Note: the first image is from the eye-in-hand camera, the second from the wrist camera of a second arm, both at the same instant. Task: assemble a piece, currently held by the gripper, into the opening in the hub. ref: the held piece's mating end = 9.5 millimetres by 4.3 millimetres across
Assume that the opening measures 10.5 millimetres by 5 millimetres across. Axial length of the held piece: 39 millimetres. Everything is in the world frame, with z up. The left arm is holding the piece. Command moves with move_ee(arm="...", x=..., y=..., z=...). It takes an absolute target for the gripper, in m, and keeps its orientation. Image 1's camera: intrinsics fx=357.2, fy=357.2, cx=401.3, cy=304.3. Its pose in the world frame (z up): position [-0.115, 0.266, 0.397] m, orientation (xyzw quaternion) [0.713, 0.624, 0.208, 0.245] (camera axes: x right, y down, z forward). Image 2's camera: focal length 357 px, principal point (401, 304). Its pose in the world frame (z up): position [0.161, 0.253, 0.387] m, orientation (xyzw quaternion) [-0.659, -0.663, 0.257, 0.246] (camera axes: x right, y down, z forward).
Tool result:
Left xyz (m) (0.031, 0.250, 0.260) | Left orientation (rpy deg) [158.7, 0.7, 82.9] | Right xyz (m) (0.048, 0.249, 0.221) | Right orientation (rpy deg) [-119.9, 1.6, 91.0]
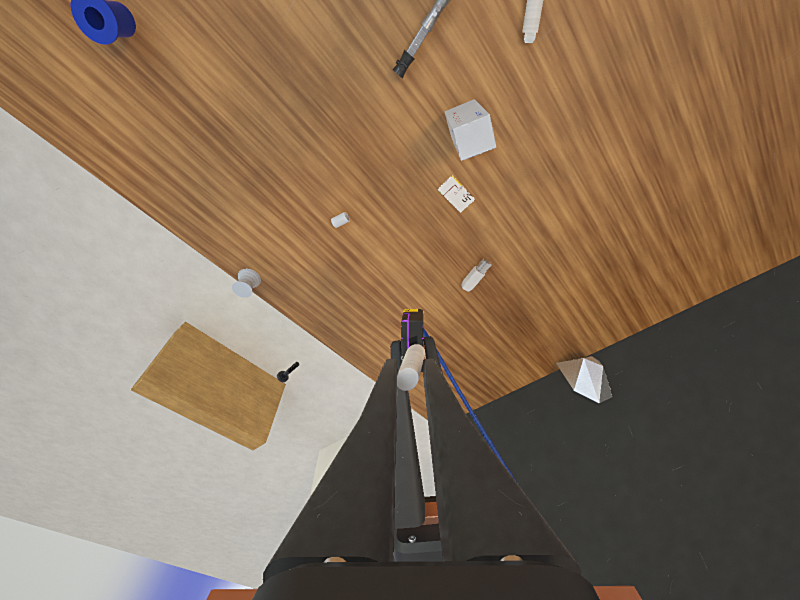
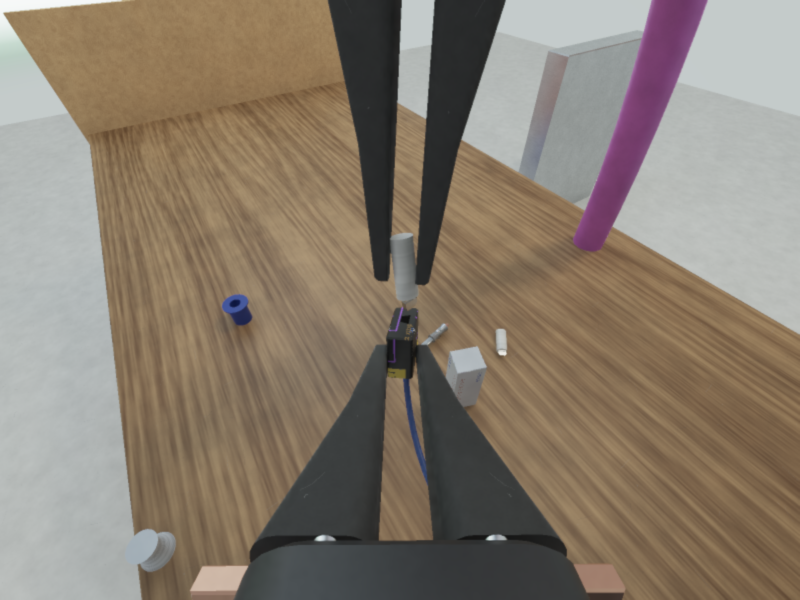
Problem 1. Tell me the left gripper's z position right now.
0.260 m
